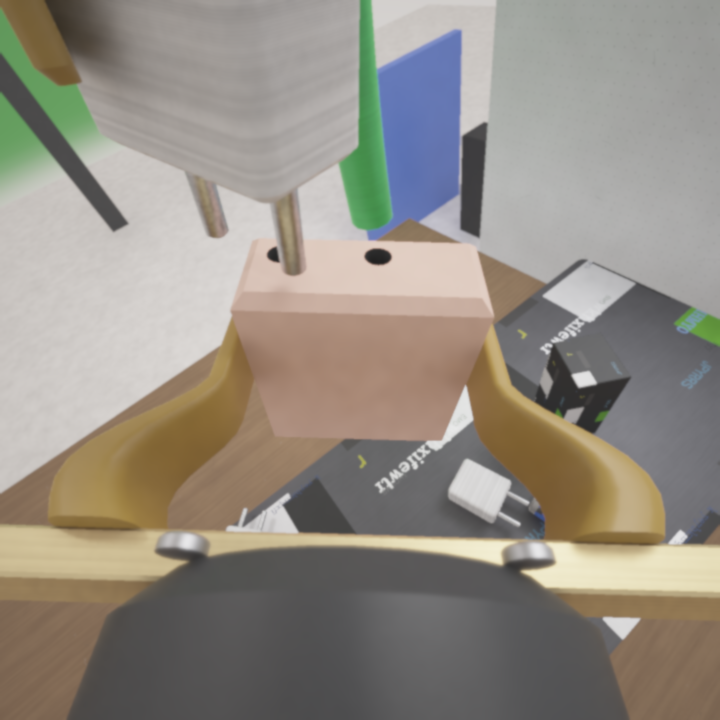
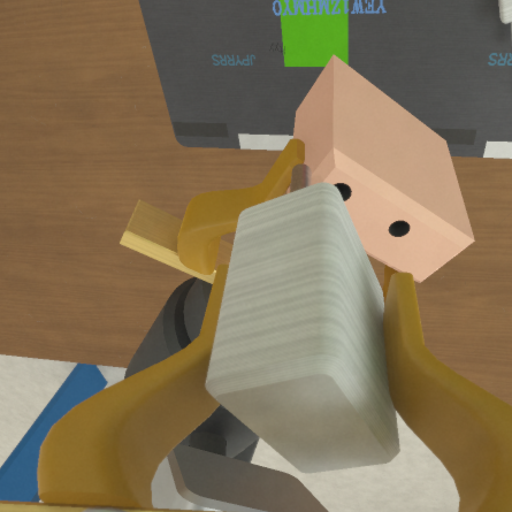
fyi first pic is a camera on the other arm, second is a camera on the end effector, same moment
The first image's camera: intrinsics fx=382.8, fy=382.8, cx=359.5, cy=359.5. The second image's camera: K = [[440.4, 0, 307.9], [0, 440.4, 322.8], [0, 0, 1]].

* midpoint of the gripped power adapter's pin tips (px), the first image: (254, 250)
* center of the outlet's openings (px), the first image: (329, 255)
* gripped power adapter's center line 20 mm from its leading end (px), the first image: (225, 131)
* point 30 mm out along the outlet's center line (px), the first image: (318, 68)
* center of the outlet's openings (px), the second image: (370, 211)
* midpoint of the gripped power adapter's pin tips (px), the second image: (318, 204)
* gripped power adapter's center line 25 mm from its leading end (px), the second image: (316, 280)
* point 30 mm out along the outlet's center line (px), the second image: (378, 303)
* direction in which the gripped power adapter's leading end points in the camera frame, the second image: [0.03, -0.78, 0.63]
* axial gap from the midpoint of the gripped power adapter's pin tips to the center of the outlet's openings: 3 mm
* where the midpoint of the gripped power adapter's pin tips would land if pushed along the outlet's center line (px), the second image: (318, 196)
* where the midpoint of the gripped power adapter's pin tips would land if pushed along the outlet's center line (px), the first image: (257, 265)
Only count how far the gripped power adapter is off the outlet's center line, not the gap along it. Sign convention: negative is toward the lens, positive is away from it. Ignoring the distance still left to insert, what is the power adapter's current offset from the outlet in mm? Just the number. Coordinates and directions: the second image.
-5
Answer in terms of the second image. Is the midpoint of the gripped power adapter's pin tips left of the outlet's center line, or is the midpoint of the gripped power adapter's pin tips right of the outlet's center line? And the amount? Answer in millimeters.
13 mm left
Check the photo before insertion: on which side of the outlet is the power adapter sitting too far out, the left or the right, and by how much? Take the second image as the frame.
The left, 13 mm
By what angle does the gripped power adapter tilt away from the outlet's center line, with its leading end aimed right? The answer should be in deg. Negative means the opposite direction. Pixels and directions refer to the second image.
-1
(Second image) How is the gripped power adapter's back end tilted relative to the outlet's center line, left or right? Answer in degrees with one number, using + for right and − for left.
1
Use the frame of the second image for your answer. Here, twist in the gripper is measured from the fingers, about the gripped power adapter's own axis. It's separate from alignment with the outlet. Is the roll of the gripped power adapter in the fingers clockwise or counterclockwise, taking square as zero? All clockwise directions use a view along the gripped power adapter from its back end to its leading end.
counterclockwise
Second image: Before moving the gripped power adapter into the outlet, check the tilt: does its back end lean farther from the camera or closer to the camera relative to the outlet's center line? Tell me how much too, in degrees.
1° closer
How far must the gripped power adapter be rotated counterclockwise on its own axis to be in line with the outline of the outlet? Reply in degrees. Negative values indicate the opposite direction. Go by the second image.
33
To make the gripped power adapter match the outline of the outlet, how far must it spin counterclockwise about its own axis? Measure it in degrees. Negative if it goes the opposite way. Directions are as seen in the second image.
33
